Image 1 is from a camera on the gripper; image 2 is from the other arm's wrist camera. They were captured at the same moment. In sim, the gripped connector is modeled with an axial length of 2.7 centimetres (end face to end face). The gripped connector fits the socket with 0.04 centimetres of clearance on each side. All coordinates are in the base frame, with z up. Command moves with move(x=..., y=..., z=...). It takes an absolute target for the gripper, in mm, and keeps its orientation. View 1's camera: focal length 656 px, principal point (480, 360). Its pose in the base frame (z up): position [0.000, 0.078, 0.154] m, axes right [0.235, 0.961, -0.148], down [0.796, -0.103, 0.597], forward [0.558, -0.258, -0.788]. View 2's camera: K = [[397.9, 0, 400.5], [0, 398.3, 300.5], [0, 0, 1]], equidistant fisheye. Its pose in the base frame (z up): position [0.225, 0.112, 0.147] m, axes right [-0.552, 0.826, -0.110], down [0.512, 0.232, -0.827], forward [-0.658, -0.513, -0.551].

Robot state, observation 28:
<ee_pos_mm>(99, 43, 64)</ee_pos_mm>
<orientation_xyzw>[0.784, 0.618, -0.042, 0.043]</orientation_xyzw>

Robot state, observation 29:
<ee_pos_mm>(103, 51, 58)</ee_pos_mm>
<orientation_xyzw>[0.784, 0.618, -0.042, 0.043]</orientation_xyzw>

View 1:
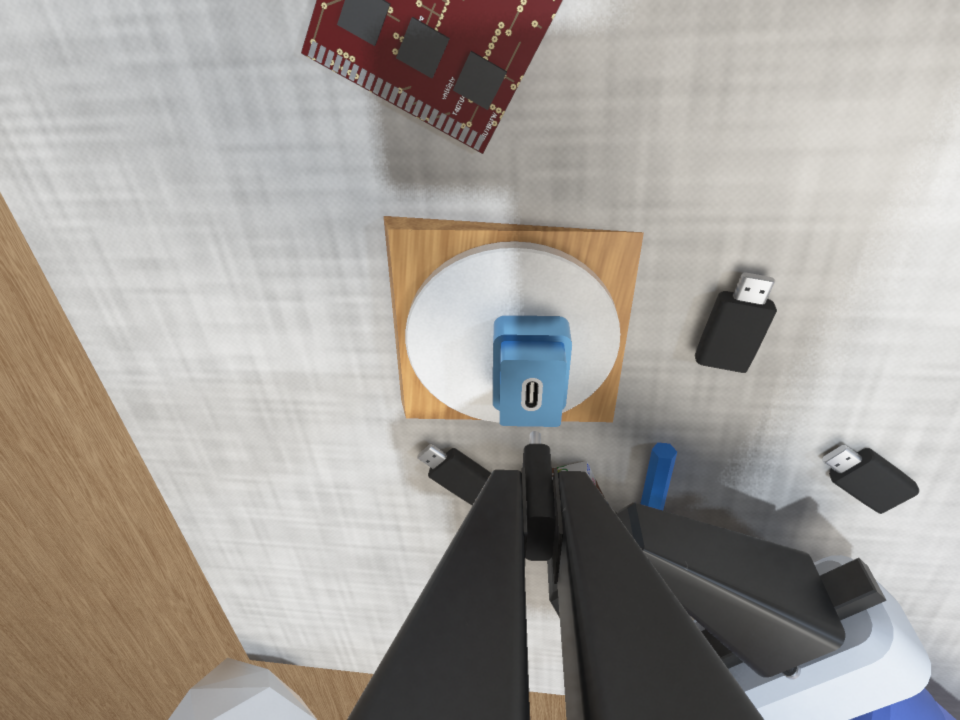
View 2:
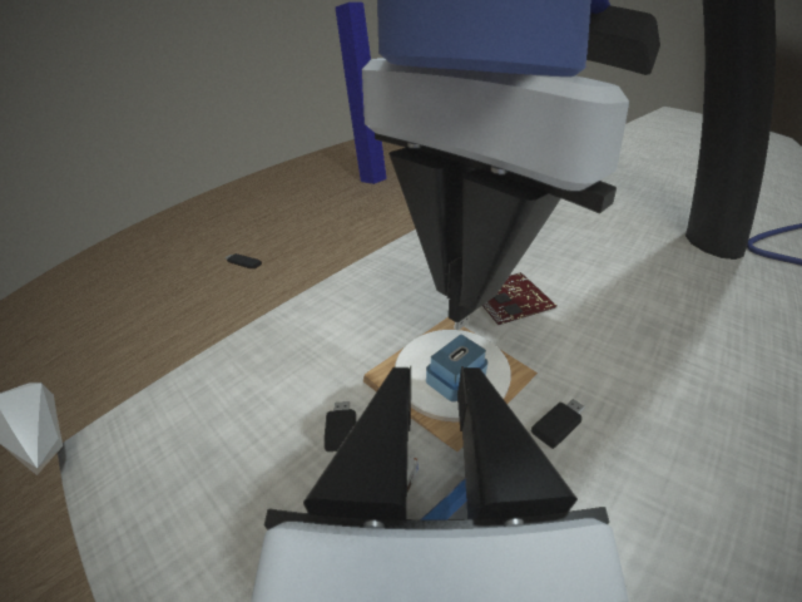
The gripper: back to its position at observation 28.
move(x=99, y=43, z=64)
